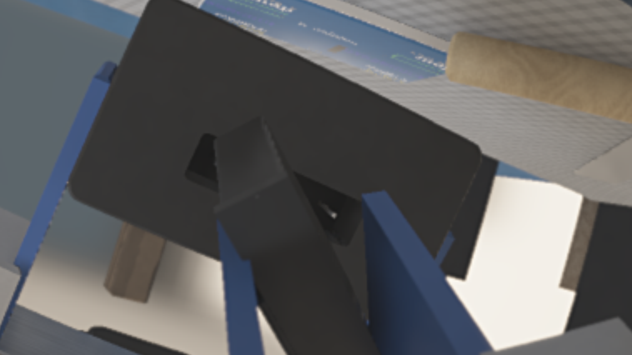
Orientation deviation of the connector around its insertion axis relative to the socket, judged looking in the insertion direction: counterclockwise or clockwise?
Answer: clockwise
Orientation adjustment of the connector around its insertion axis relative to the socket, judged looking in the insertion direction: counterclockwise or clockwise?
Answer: counterclockwise
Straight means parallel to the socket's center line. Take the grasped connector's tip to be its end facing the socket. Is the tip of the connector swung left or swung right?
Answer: It's swung right.
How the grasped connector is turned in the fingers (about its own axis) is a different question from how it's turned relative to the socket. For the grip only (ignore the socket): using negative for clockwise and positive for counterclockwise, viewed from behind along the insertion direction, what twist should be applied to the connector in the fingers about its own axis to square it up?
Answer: -20.0°
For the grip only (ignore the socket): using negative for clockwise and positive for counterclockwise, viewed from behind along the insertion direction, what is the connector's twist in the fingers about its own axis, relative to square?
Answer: 20.0°
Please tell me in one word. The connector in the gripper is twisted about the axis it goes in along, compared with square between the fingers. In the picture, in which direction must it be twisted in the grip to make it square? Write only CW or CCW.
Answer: CW
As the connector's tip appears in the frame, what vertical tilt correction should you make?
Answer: Tip tilted down
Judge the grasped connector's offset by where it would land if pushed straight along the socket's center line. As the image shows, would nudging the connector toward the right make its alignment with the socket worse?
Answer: No
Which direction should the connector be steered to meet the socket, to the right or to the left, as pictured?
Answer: It should be steered to the right.
